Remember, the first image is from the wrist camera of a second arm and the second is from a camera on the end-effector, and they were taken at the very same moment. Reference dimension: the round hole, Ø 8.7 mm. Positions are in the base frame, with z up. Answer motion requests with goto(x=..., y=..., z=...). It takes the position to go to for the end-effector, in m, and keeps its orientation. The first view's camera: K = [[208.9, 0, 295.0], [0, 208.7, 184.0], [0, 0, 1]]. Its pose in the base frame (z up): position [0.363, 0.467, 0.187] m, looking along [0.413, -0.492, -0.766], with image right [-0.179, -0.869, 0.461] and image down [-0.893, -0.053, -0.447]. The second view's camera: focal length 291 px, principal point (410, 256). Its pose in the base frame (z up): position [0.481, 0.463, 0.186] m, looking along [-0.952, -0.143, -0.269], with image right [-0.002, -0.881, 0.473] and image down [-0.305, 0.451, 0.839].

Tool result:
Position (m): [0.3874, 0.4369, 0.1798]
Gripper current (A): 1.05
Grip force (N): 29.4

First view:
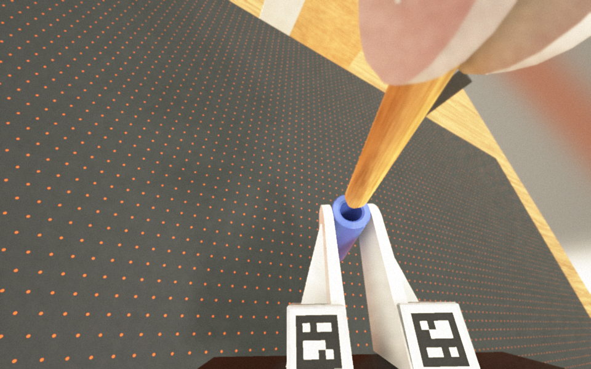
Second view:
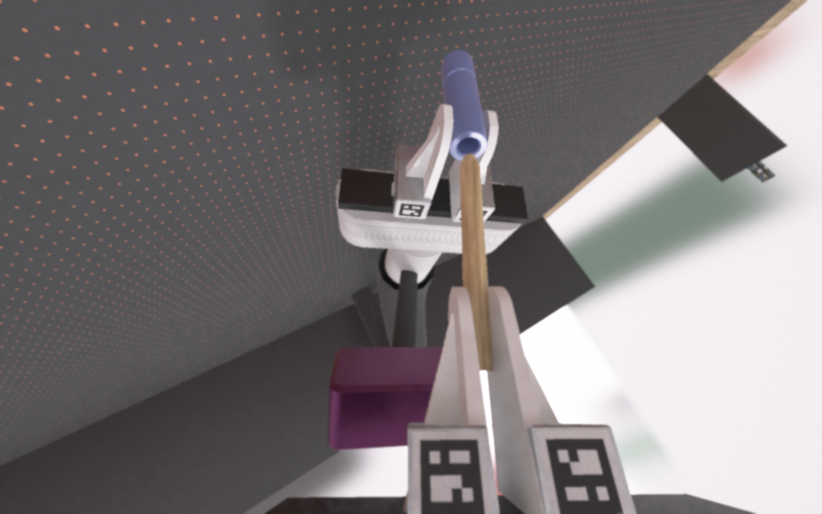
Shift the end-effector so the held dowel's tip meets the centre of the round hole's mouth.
goto(x=0.3862, y=0.4339, z=0.1748)
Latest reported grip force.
29.4 N
